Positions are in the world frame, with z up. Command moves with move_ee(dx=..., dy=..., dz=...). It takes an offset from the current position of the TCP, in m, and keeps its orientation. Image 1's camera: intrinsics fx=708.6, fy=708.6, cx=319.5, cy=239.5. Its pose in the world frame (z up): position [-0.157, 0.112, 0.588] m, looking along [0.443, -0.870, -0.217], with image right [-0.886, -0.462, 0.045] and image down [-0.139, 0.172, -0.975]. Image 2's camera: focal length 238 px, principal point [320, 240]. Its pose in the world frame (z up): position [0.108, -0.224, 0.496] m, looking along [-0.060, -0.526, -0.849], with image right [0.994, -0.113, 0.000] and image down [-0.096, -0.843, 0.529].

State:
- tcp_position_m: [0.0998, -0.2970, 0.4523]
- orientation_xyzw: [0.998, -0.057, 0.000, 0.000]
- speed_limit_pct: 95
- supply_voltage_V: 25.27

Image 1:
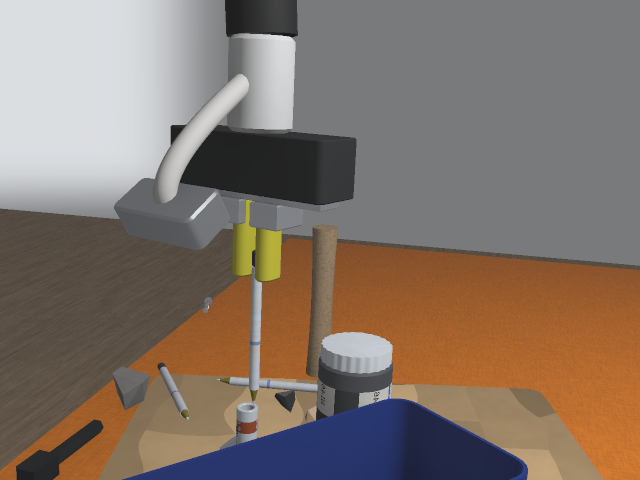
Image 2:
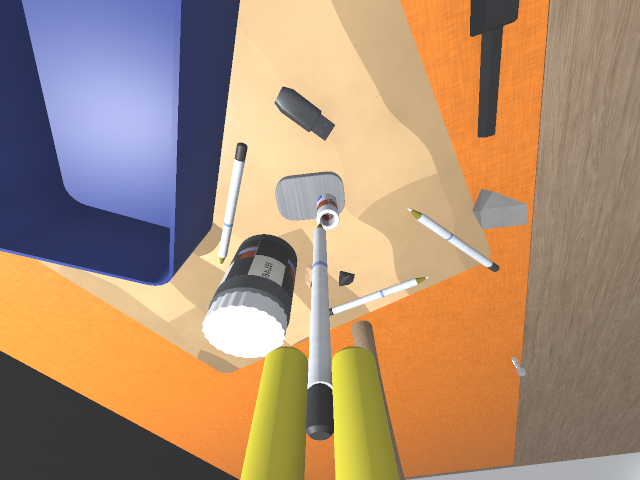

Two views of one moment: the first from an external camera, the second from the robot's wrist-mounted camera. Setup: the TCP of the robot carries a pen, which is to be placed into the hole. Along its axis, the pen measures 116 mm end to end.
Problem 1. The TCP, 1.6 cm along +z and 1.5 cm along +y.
move_ee(dx=0.0000, dy=0.0150, dz=0.0160)

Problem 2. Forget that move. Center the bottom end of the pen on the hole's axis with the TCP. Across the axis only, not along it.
move_ee(dx=0.0056, dy=-0.0003, dz=0.0000)
